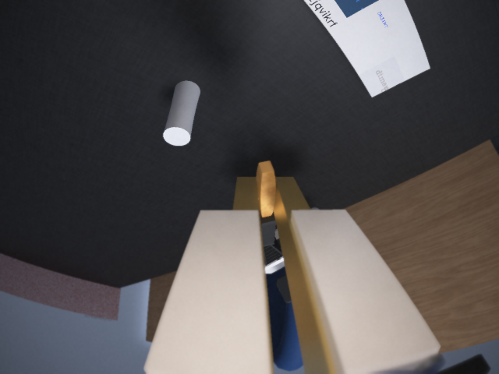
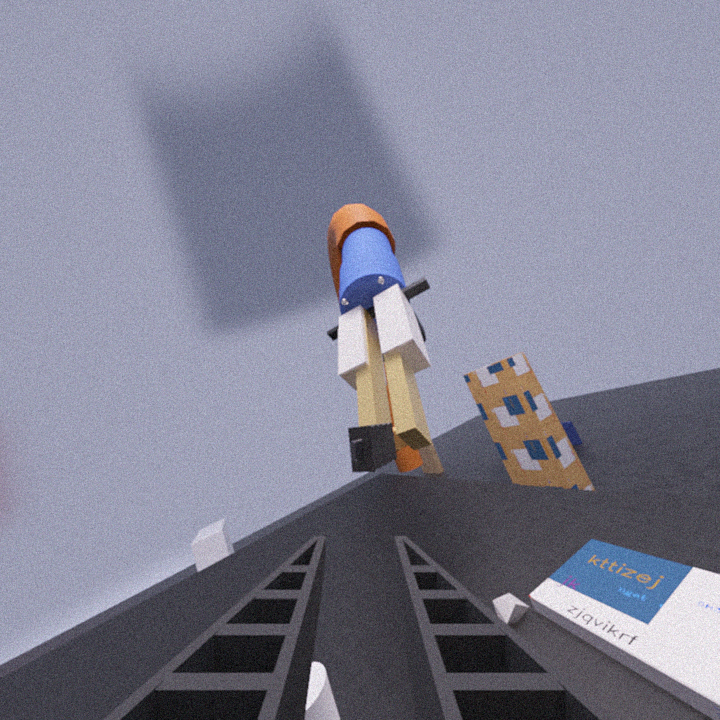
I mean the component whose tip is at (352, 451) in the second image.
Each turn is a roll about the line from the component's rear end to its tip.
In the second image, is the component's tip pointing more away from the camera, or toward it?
Toward
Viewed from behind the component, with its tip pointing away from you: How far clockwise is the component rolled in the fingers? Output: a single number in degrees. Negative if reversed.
-13
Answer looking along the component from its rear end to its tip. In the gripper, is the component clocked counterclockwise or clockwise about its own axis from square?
Counterclockwise
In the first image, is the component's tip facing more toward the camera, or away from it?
Away
